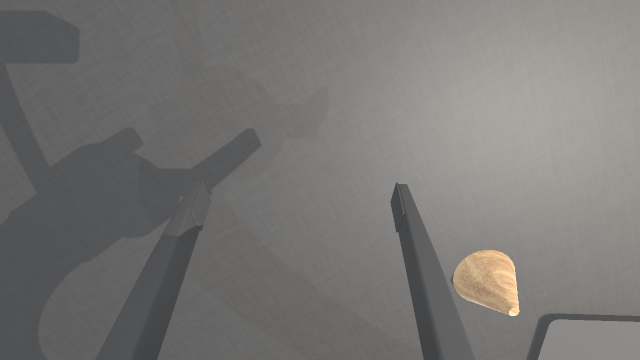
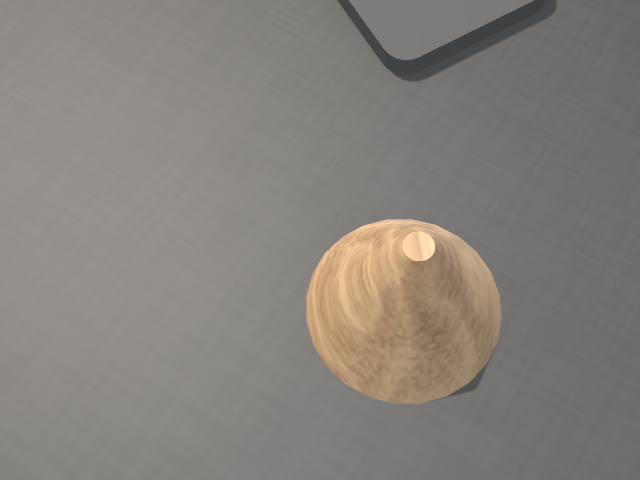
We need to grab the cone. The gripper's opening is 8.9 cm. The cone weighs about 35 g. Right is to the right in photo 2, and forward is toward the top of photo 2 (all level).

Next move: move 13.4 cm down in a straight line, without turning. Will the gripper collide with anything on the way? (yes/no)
yes
